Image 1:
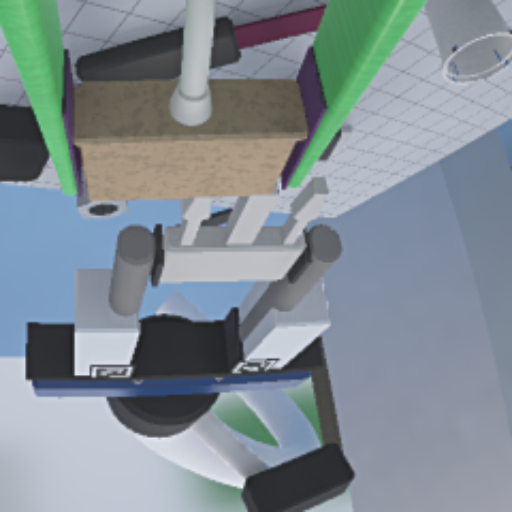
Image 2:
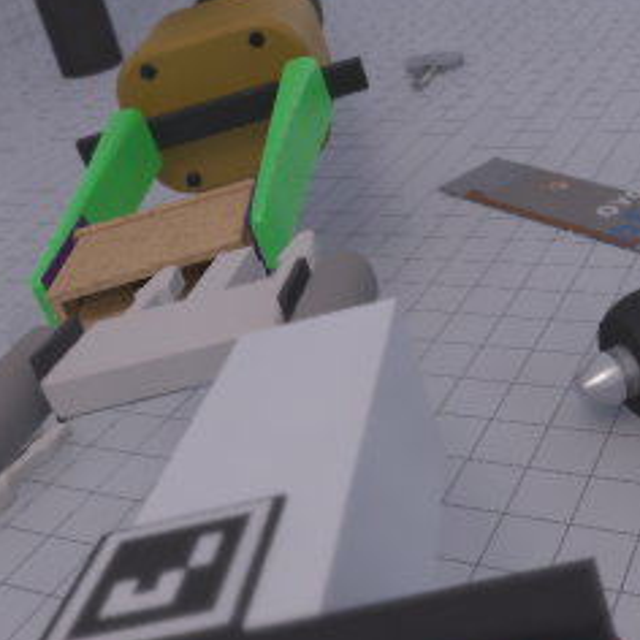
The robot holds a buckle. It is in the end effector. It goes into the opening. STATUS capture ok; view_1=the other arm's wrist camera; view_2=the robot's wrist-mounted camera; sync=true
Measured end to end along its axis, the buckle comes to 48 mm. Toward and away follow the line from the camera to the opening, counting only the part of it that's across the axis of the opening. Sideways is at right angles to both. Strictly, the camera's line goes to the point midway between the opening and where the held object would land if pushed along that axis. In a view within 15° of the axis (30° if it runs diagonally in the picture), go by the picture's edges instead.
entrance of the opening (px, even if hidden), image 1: (179, 178)
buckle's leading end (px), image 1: (264, 184)
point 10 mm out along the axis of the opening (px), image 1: (177, 196)
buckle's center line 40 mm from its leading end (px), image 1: (225, 259)
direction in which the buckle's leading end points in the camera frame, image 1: [0.13, -0.52, -0.84]
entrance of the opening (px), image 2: (150, 289)
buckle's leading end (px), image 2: (240, 260)
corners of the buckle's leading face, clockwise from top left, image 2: (161, 268), (312, 229), (320, 251), (170, 289)
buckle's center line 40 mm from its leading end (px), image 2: (179, 350)
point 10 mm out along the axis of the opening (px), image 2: (140, 313)
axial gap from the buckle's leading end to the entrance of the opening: 1.9 mm
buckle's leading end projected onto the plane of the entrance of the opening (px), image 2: (241, 255)
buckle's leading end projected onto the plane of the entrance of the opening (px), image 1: (266, 181)

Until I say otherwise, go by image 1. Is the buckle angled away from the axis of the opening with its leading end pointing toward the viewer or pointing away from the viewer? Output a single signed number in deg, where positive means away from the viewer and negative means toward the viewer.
8

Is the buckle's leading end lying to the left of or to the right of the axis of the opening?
right

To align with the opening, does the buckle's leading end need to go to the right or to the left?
left

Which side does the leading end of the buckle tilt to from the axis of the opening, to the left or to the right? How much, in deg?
right, 3 degrees

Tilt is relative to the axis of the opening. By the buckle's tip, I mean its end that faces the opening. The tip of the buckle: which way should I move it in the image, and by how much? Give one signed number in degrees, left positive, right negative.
3°

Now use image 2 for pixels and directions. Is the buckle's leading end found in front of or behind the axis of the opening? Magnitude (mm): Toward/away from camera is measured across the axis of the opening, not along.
in front, 13.0 mm

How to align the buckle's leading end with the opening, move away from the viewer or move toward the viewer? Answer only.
away
